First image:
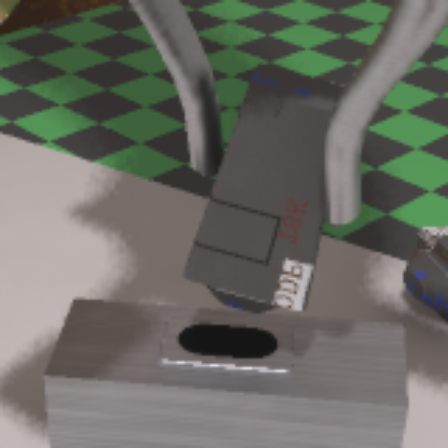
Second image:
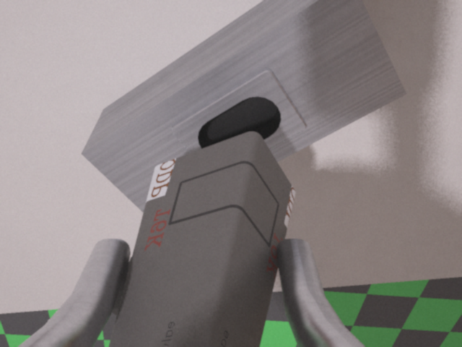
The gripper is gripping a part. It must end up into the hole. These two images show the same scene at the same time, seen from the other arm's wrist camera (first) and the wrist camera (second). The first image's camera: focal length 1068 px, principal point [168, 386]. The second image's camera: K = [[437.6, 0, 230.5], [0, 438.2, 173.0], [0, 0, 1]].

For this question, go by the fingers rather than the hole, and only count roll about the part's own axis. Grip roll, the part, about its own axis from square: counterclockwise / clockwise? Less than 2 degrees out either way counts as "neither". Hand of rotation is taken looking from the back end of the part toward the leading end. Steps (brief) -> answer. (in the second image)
Across its leading end, its midline runs from [210, 165] to [250, 151]
Square in the fingers, that would run from [207, 156] to [253, 160]
So it's rolled about 30° counterclockwise
=> Counterclockwise

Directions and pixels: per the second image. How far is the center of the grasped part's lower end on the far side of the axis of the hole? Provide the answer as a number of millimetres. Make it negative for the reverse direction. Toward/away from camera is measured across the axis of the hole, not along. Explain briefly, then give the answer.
The second image: leading end at [230, 158], hole at [238, 129]
The first image: leading end at [241, 302], hole at [227, 341]
Let g be the gap along the axis, d the offset away from the second image's camera, and s the offset to the right in the second image
s ≈ -2.6 mm
In the second image it looks 8.2 mm out along the axis: 0.51 g + 0.86 d + 0.02 s = 8.2
In the first image it looks 10.4 mm out along the axis: 0.82 g + 0.45 d + 0.35 s = 10.4
Solving: g = 12.6 mm, d = 2.1 mm
=> +2.1

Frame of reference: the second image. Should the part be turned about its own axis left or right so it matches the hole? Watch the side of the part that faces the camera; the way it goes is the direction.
Left

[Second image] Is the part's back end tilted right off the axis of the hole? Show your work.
Leading end at [230, 158]
50 mm back along its center line: [190, 318]
If it were straight, that would be at [228, 306]
The difference has a component of 39.2 px left
At about 5.09 px/mm, that's 39.2 / 5.09 = 7.7 mm
Its back end leans asin(7.7 / 50) = 9° that way, so its leading end points right
=> No

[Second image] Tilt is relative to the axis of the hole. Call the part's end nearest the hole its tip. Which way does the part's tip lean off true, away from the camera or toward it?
Toward

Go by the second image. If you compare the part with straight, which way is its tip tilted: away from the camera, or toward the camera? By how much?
Toward the camera, 6 degrees
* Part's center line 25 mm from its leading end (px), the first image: [264, 221]
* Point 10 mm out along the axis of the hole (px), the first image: [229, 310]
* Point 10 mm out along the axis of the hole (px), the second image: [239, 147]
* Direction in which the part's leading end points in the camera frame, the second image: [0.16, -0.66, 0.73]
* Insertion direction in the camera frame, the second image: [0.00, -0.60, 0.80]
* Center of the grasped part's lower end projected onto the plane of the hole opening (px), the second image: [230, 134]
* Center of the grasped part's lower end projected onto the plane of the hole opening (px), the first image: [239, 341]
